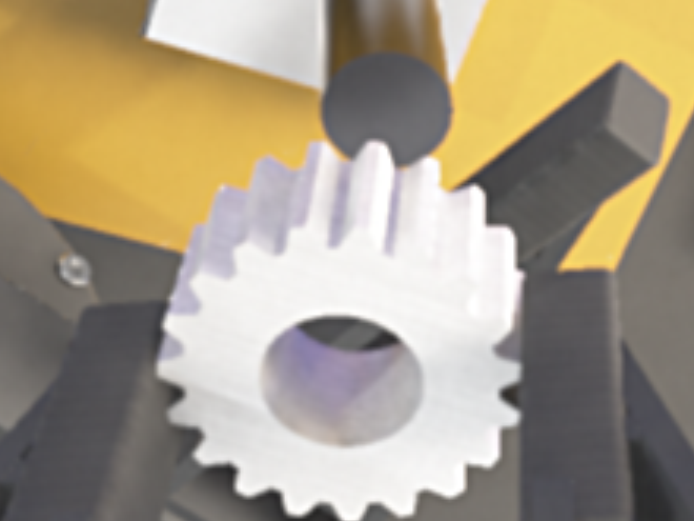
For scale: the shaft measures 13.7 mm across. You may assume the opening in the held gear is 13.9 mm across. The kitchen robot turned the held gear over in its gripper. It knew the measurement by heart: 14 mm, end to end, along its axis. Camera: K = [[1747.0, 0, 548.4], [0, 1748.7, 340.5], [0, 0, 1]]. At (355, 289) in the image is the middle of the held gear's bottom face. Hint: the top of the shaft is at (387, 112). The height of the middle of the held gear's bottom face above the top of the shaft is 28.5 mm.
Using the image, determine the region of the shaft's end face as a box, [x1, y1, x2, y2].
[320, 52, 453, 169]
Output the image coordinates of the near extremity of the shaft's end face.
(384, 52)
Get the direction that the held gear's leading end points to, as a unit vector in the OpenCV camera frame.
[-0.01, -0.58, 0.82]
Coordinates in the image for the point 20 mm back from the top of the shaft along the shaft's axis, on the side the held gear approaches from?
(394, 216)
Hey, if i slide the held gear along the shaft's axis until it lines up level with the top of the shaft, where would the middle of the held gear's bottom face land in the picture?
(349, 133)
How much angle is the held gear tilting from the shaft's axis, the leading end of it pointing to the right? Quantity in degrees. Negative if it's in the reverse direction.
6
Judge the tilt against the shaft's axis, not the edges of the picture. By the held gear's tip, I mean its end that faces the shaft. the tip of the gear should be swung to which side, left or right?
left
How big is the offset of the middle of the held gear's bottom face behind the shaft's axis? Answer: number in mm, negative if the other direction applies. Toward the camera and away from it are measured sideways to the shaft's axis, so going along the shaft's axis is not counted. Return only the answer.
2.3
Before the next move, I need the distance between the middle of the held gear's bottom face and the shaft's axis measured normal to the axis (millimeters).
4.6
